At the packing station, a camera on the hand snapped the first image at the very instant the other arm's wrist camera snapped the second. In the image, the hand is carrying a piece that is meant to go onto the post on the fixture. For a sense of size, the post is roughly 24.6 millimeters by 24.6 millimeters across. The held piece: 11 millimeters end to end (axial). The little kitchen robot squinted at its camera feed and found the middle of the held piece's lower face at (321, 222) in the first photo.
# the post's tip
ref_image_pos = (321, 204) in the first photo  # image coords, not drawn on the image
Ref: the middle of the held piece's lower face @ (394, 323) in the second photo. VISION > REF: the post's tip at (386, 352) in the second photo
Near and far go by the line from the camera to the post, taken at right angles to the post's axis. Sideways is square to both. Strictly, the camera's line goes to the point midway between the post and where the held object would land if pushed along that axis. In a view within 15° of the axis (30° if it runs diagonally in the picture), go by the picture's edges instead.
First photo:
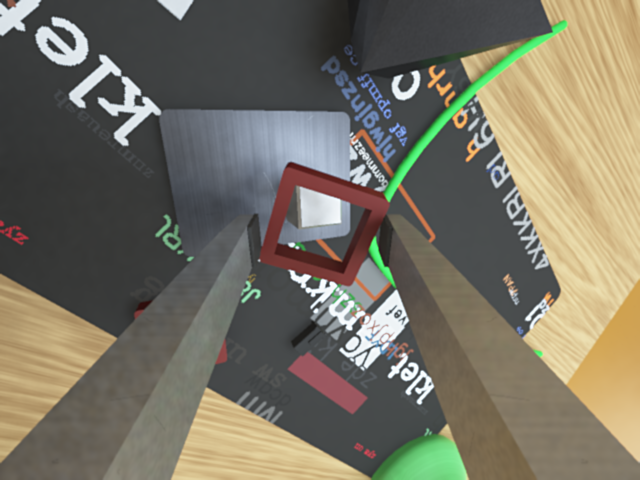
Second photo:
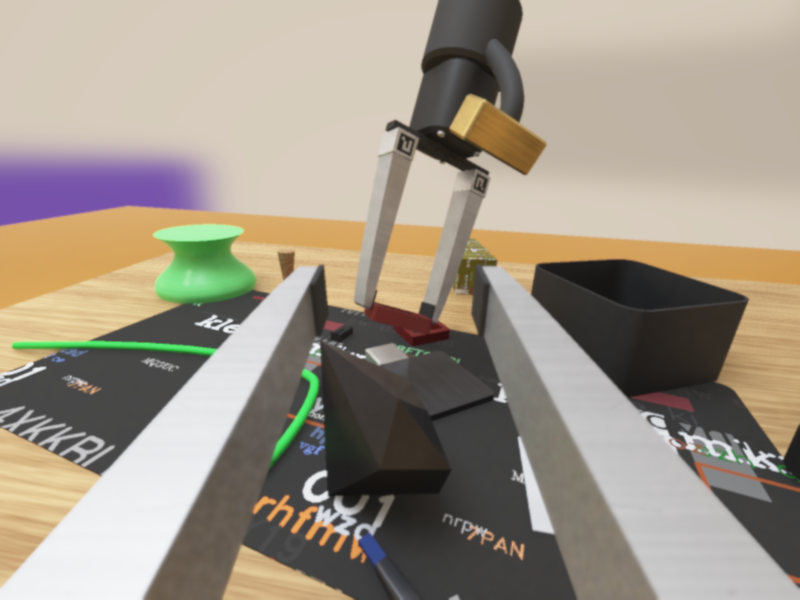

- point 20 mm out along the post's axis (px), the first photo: (336, 211)
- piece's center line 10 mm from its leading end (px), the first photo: (321, 232)
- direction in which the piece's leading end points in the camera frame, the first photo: [0.00, -0.45, 0.89]
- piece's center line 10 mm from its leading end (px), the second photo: (397, 310)
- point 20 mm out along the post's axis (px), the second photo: (387, 328)
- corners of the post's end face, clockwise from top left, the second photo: (367, 348), (392, 343), (406, 355), (380, 361)
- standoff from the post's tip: 20.6 mm
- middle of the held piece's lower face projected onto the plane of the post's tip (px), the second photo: (393, 347)
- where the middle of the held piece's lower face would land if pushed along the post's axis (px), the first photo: (306, 214)
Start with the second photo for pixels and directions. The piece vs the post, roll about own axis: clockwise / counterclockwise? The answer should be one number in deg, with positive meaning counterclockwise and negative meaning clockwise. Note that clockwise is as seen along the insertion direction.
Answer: -19
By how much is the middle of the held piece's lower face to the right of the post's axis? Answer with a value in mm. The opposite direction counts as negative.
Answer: +5.0
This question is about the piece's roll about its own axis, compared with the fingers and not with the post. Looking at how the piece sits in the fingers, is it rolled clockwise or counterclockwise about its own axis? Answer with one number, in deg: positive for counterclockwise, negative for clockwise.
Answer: -19
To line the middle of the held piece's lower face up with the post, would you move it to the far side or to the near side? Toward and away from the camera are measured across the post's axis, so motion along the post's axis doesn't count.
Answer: near side
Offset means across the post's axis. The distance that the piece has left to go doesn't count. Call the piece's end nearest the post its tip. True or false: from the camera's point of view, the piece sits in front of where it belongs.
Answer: False
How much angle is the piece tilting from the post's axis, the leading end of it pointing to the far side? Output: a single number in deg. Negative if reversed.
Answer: -19
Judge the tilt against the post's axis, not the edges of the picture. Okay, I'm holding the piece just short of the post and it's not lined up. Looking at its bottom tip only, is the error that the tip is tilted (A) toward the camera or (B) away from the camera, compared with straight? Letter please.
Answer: A
